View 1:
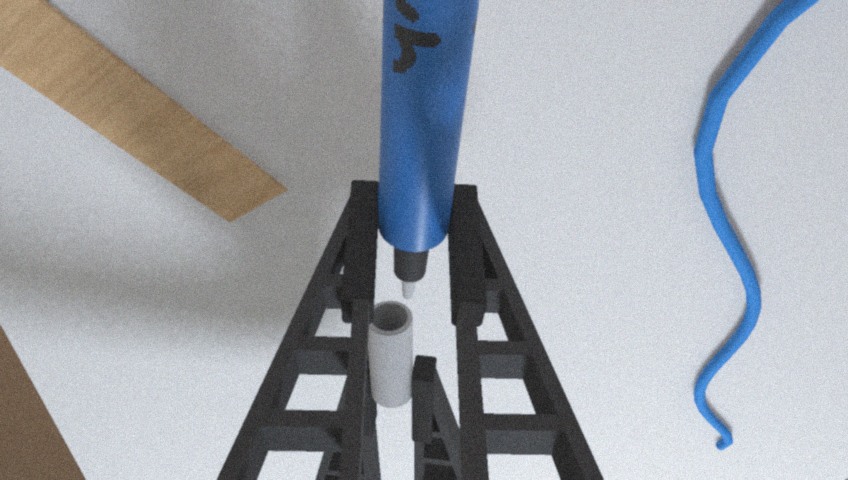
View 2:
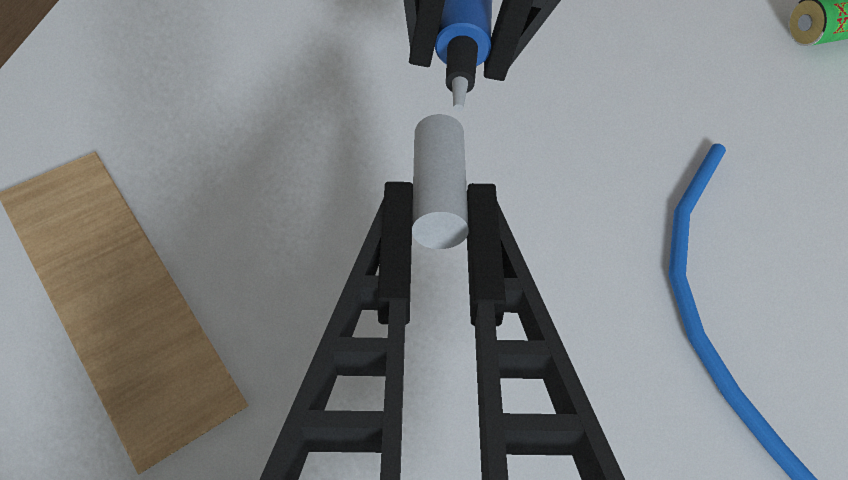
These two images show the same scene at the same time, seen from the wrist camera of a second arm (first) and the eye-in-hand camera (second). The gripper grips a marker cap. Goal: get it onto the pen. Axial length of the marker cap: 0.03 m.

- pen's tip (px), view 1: (407, 295)

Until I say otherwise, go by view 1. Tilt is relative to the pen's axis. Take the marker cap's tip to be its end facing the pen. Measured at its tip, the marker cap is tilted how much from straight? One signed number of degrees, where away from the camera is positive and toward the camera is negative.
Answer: +5°

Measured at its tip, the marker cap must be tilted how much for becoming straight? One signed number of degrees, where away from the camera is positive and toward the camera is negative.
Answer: -5°
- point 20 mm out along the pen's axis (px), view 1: (403, 344)
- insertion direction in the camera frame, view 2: [0.08, -0.81, 0.58]
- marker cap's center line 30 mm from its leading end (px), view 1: (392, 390)

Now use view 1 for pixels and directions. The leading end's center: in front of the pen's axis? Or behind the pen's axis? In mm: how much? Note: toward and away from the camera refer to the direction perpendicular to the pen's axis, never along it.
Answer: 0 mm
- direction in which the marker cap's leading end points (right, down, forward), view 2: [0.00, -0.76, 0.65]
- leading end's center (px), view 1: (389, 316)
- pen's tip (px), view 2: (458, 108)
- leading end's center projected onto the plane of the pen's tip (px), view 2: (441, 106)
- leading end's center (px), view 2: (439, 132)
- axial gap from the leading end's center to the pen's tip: 9 mm

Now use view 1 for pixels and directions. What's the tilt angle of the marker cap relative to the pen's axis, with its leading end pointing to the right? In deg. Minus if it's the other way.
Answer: -4

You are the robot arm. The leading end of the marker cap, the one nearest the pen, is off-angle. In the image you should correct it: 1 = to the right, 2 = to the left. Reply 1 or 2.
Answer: 1
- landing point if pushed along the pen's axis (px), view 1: (390, 293)
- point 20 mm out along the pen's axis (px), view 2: (453, 170)

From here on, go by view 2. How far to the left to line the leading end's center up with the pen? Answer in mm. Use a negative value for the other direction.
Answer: -4

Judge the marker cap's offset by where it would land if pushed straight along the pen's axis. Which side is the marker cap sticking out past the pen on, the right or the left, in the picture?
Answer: left
